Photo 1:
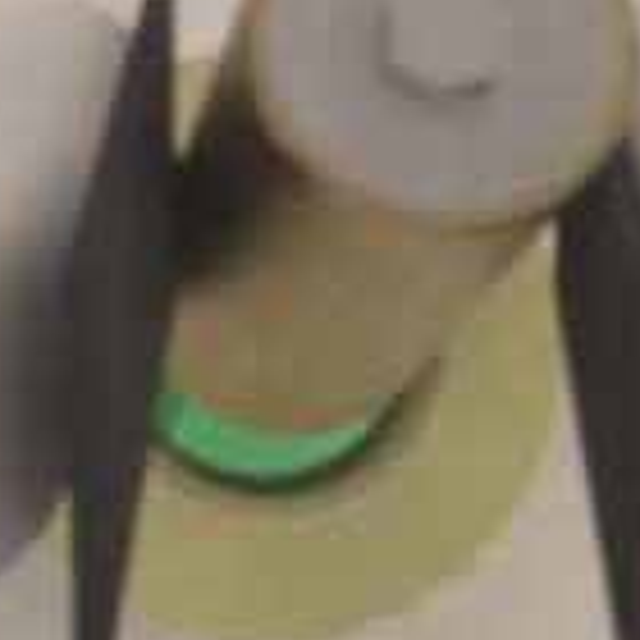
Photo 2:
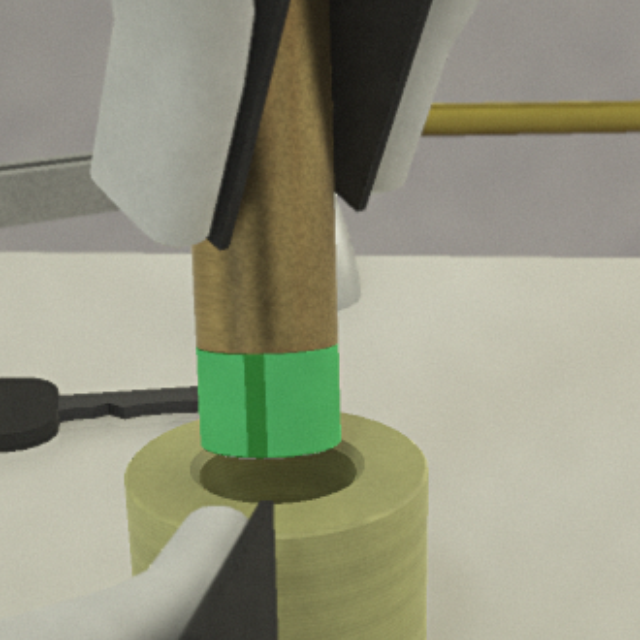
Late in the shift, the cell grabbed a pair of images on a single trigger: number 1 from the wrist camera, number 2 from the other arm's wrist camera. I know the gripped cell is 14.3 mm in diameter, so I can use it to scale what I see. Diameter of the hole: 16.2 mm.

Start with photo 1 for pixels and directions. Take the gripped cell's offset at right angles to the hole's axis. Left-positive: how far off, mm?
0.7 mm
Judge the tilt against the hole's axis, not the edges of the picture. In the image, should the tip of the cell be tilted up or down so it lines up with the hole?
up
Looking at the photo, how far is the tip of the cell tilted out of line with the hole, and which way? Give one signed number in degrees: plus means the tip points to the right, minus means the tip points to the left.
-8°
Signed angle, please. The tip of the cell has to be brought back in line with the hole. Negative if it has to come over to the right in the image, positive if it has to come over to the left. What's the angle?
-8°
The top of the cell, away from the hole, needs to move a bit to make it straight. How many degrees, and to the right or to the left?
8° to the left
